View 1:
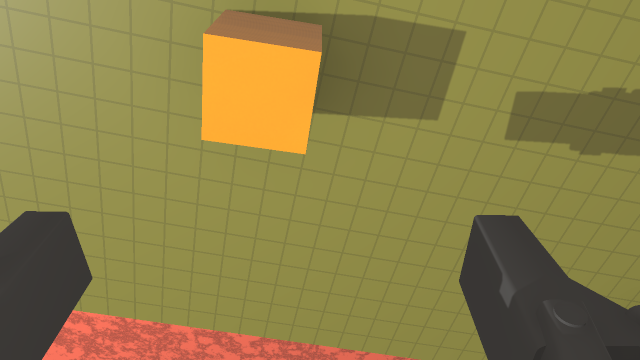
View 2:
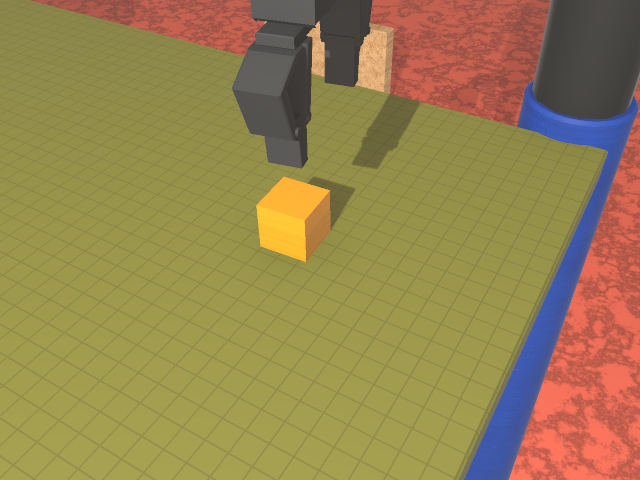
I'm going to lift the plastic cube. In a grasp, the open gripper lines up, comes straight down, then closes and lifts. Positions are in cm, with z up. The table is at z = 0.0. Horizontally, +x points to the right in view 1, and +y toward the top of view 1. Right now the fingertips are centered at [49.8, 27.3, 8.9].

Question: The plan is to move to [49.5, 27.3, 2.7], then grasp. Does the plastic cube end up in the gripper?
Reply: Yes.

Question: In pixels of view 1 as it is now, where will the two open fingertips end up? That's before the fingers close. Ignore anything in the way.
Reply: [159, 126] and [407, 128]

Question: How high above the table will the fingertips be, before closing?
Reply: 2.7 cm

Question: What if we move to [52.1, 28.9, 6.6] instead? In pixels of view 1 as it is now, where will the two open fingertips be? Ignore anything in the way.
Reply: [203, 137] and [549, 140]

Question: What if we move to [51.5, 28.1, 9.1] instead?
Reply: [149, 228] and [559, 231]
